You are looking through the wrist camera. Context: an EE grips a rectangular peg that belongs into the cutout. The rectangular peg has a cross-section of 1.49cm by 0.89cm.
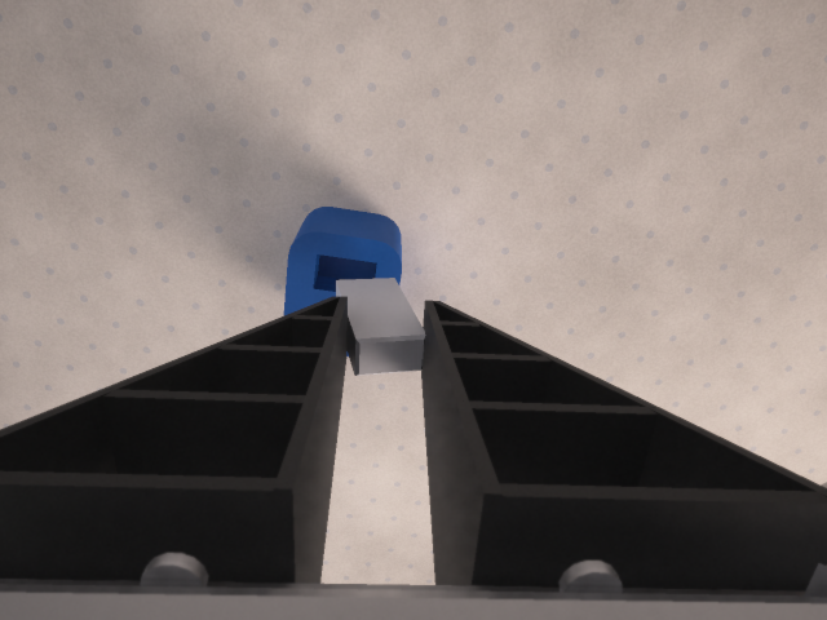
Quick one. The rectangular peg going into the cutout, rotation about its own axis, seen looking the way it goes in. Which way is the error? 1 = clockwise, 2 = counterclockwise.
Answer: 2

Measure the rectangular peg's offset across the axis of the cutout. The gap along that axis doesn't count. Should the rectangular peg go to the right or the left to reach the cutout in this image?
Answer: The left

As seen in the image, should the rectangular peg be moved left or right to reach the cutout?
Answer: Left

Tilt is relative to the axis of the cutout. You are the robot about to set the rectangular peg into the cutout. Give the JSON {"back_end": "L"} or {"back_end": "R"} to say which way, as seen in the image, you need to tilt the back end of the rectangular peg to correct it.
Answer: {"back_end": "L"}

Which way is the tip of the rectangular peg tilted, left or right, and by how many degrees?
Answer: Left, 13 degrees
